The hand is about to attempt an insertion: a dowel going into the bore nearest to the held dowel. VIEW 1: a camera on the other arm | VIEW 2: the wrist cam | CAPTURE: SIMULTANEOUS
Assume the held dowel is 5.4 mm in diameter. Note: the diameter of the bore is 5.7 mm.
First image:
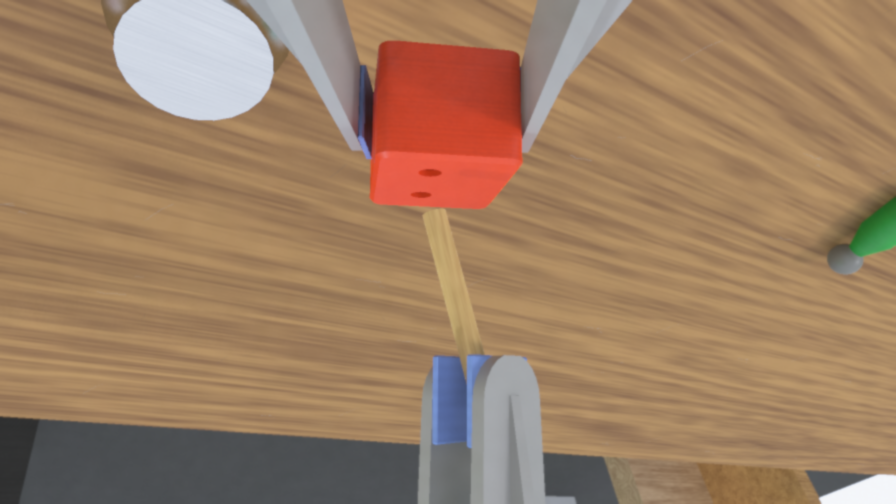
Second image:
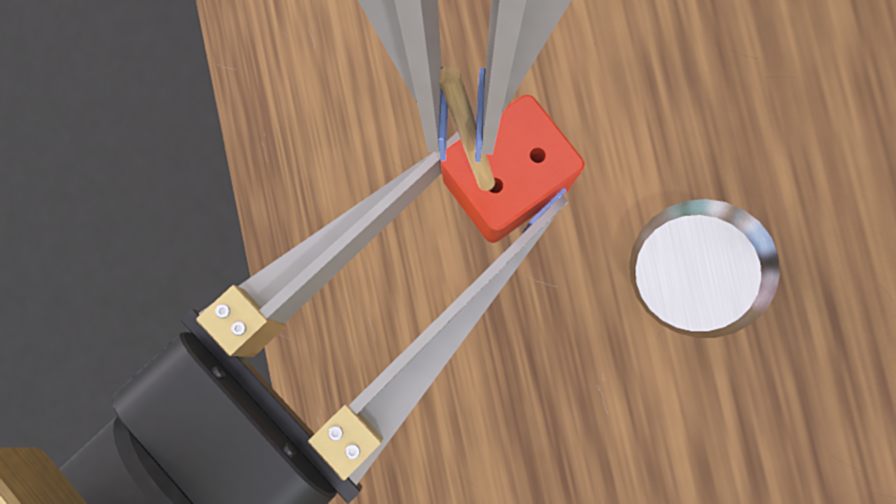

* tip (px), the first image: (434, 212)
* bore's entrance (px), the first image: (430, 172)
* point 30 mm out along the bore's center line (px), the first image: (428, 298)
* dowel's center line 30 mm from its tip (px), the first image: (468, 341)
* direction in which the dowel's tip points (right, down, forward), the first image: [-0.25, -0.94, 0.21]
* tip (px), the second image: (486, 182)
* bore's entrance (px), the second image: (495, 185)
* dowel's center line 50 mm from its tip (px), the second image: (456, 98)
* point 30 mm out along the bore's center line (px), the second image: (500, 159)
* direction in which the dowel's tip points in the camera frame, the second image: [0.21, 0.33, 0.92]
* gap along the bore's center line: 10.9 mm
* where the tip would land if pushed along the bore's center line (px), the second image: (484, 191)
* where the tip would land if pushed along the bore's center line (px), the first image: (434, 167)
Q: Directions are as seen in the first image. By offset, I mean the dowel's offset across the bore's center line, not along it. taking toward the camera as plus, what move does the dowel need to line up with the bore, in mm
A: -3.9 mm
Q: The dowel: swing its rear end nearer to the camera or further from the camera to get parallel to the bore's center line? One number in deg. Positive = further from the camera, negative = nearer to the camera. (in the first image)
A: 1
